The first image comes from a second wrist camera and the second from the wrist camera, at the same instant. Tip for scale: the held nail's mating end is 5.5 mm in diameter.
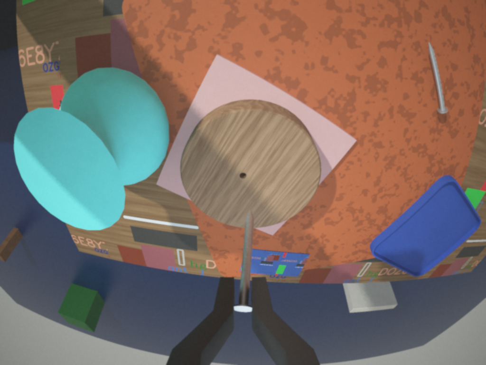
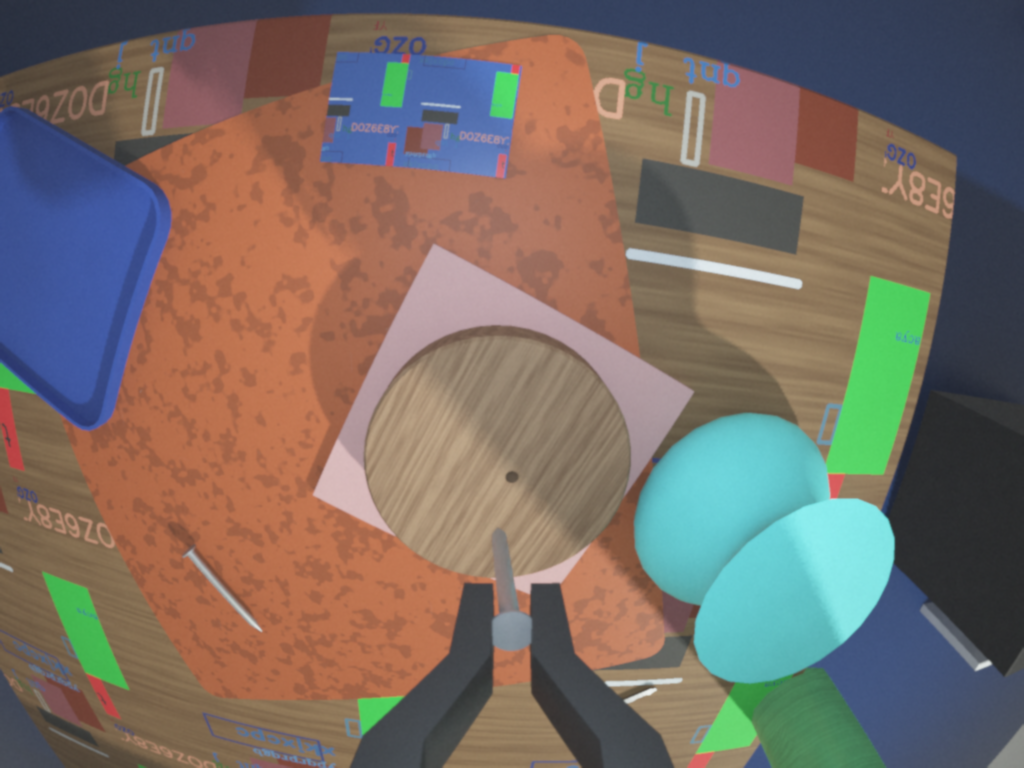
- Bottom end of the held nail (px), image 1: (250, 209)
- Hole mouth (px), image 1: (243, 175)
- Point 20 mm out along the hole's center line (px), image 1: (242, 190)
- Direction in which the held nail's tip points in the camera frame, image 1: [0.08, -0.71, 0.70]
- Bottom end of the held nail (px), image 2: (497, 528)
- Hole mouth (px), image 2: (511, 477)
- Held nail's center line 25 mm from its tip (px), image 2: (501, 556)
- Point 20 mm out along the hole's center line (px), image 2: (513, 499)
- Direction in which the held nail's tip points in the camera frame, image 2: [-0.08, -0.11, 0.99]
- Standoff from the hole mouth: 42 mm
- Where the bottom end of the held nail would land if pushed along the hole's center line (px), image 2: (496, 477)
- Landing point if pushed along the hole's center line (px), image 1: (251, 175)

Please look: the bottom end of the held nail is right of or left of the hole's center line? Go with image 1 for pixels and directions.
Right

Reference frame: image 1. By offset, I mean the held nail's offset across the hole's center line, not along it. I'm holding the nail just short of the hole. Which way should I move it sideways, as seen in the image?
Left.

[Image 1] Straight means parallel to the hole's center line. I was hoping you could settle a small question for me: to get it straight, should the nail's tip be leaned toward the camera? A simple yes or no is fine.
No

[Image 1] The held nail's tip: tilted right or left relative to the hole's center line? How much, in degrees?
Right, 2 deg

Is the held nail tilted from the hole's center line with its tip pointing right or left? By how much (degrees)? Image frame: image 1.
Right, 2 deg
